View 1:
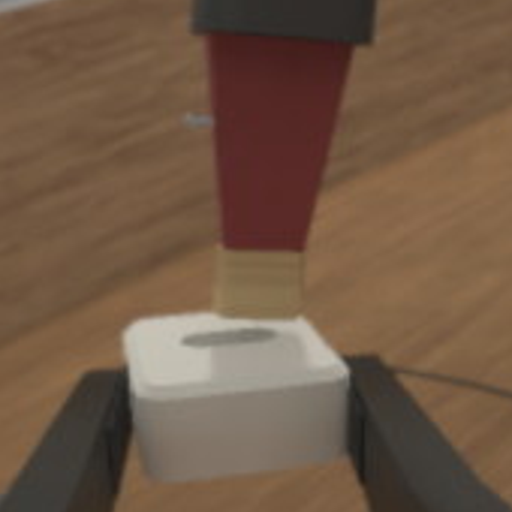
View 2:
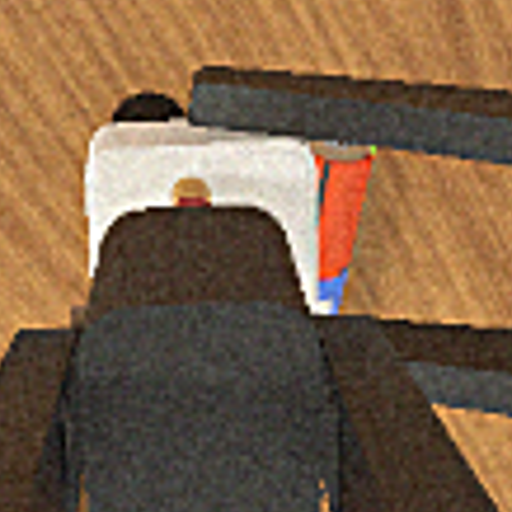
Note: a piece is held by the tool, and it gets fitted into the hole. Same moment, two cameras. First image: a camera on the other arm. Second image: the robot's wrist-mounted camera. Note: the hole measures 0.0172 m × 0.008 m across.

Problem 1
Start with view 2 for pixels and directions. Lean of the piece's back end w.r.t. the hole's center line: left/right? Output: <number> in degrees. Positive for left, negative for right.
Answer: 0
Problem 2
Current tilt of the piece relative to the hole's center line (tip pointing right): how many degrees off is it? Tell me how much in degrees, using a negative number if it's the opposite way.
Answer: 0
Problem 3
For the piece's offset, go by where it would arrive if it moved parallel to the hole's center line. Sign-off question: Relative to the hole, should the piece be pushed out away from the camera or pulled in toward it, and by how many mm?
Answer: Out away from the camera, 5 mm
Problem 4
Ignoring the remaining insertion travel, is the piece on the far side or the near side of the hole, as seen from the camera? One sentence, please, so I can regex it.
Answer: It is on the near side.
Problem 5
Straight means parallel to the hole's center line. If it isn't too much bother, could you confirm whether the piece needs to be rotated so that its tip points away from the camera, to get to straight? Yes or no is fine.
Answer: No
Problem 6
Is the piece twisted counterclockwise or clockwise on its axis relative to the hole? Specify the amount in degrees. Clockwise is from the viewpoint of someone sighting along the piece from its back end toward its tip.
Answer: 0°
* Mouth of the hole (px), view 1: [229, 337]
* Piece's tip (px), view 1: [256, 315]
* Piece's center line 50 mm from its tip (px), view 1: [279, 26]
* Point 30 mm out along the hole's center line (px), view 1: [220, 167]
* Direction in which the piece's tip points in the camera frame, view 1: [-0.07, 0.96, 0.25]
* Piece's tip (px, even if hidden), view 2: [192, 221]
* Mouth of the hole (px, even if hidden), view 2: [192, 241]
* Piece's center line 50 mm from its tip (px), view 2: [196, 315]
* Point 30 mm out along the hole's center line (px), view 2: [196, 317]
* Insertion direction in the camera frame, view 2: [-0.01, -0.36, 0.93]
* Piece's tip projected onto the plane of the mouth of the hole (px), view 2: [191, 213]
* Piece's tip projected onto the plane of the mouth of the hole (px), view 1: [257, 334]
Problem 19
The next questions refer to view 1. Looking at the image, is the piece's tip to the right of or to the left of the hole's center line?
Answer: Right
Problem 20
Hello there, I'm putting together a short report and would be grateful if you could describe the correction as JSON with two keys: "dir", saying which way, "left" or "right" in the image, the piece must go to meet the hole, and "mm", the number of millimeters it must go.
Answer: {"dir": "left", "mm": 5}
